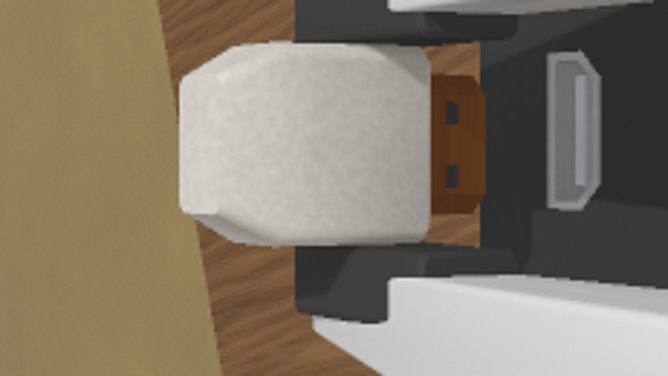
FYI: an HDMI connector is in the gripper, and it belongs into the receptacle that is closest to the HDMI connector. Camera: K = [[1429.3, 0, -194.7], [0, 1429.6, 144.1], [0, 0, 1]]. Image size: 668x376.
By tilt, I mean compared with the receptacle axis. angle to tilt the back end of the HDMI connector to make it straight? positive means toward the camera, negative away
-1.6°
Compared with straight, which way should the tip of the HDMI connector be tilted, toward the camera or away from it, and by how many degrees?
Toward the camera, 1.6°
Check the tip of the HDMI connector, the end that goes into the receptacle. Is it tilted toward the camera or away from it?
Away from it
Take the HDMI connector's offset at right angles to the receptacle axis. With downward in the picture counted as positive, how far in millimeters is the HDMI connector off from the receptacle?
+1 mm
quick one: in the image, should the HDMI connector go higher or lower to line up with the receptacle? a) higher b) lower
a
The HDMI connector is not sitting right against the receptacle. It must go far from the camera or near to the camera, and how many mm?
Near to the camera, by 2 mm.
